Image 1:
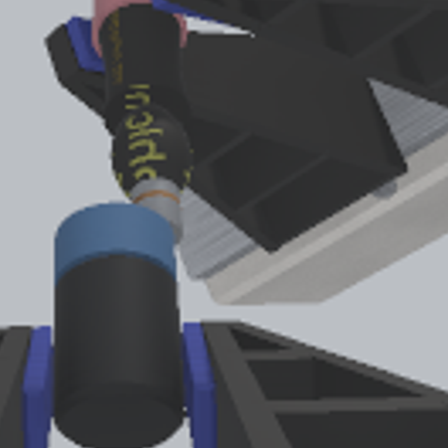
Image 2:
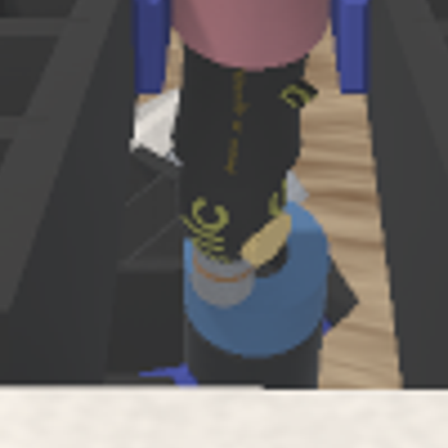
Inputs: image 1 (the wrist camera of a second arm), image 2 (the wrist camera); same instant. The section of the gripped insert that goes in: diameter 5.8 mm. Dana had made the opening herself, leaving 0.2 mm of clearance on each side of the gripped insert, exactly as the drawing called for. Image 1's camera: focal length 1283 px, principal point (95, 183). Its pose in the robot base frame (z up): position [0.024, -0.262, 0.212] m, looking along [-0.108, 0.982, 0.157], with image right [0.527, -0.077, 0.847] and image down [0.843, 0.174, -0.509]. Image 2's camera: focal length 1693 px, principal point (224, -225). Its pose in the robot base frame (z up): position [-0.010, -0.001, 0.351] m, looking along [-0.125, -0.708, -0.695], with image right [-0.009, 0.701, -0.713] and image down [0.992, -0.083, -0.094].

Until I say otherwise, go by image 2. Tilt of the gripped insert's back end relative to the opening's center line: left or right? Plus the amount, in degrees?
Right, 2°

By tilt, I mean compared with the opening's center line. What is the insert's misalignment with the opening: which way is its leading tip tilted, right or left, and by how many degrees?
Left, 2 degrees

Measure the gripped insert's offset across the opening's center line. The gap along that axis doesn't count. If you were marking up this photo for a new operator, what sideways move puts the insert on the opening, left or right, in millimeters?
Right, 3 mm

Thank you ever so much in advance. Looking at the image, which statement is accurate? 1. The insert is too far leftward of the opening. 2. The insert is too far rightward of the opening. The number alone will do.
1

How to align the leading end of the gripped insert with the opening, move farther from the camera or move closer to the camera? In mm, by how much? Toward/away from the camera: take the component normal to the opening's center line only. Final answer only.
Farther, 4 mm

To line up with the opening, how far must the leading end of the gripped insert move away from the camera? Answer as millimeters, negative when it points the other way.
4

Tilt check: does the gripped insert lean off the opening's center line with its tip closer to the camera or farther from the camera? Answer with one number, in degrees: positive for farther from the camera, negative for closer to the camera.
0
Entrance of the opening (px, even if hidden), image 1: (114, 240)
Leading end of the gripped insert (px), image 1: (158, 236)
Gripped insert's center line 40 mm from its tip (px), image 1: (137, 11)
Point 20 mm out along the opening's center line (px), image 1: (111, 114)
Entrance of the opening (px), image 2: (256, 251)
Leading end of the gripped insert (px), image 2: (222, 280)
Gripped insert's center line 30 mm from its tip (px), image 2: (244, 54)
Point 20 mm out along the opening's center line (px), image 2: (263, 106)
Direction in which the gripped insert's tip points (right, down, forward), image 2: [-0.06, 0.80, 0.60]
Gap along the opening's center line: 1 mm
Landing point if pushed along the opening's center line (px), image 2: (222, 285)
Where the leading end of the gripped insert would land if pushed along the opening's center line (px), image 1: (158, 241)

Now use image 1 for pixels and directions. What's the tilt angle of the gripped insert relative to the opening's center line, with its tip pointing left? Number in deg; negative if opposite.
-2
